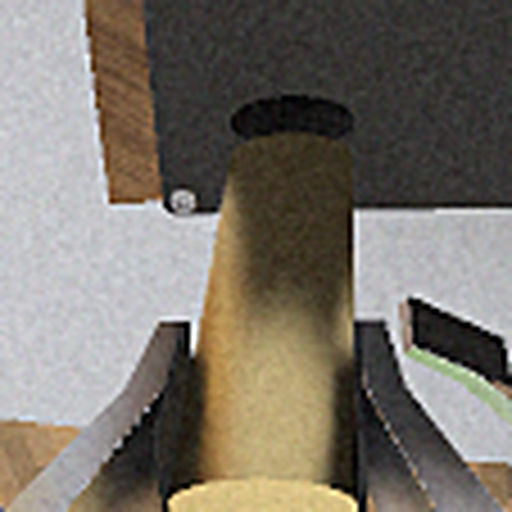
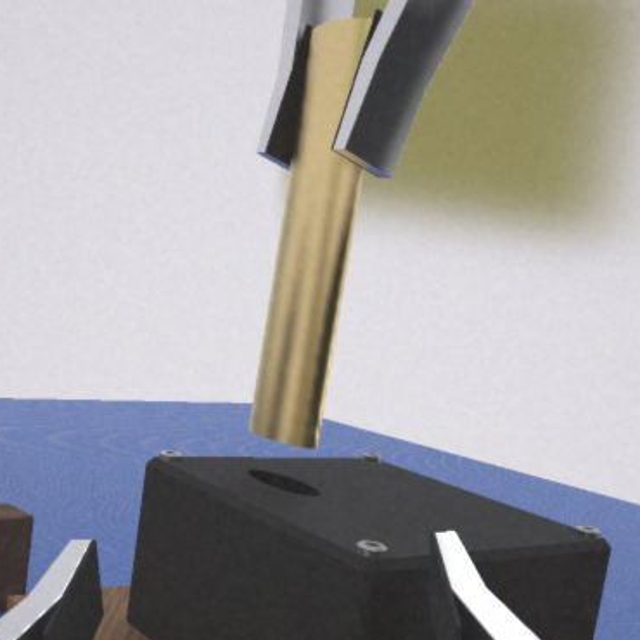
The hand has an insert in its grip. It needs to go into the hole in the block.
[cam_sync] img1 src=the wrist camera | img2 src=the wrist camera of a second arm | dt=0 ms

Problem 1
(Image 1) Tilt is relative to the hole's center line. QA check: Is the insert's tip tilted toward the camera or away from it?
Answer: The tip is tilted 2° away from the camera.

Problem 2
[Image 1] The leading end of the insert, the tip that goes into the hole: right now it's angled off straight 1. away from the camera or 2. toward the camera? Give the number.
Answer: 1

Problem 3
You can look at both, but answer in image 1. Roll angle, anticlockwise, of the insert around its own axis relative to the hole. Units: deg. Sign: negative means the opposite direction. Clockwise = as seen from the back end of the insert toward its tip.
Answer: 0

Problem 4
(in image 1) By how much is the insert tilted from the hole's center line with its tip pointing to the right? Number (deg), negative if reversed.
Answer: 1

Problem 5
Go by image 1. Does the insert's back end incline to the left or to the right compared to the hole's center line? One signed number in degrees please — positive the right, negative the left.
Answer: -1

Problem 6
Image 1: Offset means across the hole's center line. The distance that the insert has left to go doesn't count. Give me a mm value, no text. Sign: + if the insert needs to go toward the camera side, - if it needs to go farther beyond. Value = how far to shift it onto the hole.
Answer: 2.4
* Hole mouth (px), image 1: (292,121)
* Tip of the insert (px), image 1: (291,157)
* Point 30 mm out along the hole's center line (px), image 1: (288,191)
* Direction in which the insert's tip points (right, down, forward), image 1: [0.01, -0.47, 0.88]
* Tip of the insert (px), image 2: (281,438)
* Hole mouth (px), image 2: (282,482)
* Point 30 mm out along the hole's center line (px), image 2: (299,370)
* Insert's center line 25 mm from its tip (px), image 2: (297,343)
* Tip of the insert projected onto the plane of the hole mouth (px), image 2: (275,482)
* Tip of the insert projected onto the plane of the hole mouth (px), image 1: (292,131)
